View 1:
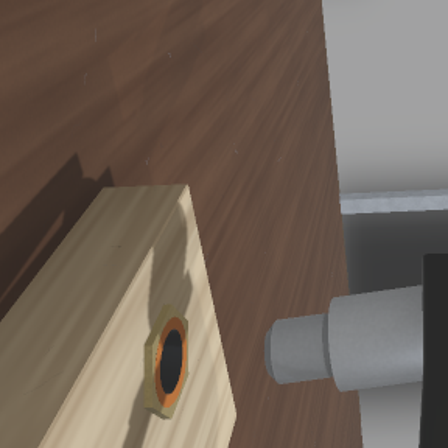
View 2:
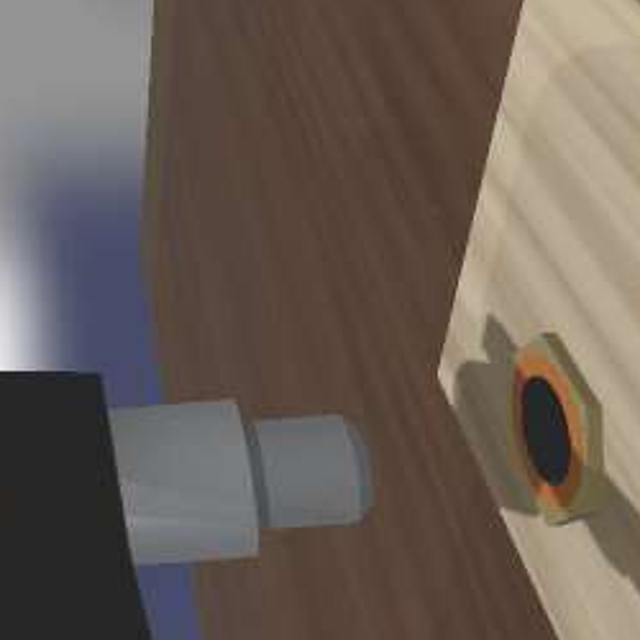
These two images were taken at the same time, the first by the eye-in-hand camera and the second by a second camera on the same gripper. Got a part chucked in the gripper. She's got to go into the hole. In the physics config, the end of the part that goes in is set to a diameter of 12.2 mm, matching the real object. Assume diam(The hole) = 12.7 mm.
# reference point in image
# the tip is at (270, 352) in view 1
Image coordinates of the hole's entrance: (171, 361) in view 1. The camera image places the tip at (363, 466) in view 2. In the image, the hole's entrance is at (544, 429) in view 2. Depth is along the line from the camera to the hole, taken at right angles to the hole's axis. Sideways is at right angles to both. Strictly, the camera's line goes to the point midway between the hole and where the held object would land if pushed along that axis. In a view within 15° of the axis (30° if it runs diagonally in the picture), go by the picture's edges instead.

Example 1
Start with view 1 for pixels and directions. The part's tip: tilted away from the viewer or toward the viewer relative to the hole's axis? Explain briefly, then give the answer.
If it were straight, the part would be seen about 77° from end-on
It's seen about 73° from end-on
Its tail end leans 77 - 73 = 4° toward the viewer, so its tip points away from the viewer
Answer: away
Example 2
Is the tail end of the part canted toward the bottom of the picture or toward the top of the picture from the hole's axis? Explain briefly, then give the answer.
Tip at (270, 352)
30 mm back along its center line: (415, 332)
If it were straight, that would be at (417, 346)
The difference has a component of 13.8 px toward the top of the picture
At about 5.29 px/mm, that's 13.8 / 5.29 = 2.6 mm
Its tail end leans asin(2.6 / 30) = 5° that way, so its tip points toward the bottom of the picture
Answer: up
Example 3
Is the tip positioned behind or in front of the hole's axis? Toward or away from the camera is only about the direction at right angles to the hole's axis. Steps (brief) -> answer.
View 1: tip at (270, 352), hole at (171, 361)
View 2: tip at (363, 466), hole at (544, 429)
Let g be the gap along the axis, d the offset away from view 1's camera, and s the offset downward in view 1
s ≈ -0.8 mm
In view 1 it looks 18.9 mm out along the axis: 0.94 g + 0.34 d = 18.9
In view 2 it looks 3.6 mm across the axis (down is positive): -1.0 d + 0.07 s = 3.6
Solving: g = 21.4 mm, d = -3.7 mm
Answer: in front
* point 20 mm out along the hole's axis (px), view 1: (267, 357)
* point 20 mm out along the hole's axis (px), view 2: (374, 434)
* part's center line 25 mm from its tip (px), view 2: (152, 483)
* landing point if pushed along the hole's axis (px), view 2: (546, 461)
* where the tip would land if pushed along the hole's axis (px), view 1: (165, 357)
